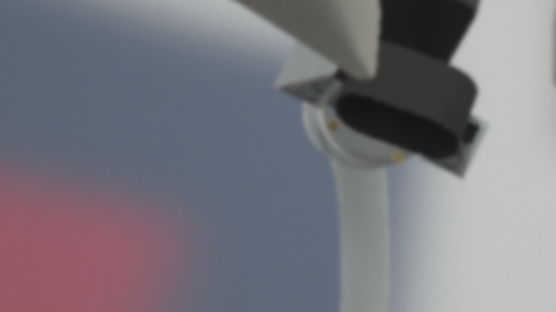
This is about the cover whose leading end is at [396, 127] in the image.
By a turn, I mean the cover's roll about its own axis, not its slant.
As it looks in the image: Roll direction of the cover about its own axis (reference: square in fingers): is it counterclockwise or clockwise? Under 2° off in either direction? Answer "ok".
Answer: Counterclockwise

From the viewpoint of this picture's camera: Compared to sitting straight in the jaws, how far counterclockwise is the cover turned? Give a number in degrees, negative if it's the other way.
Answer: 13
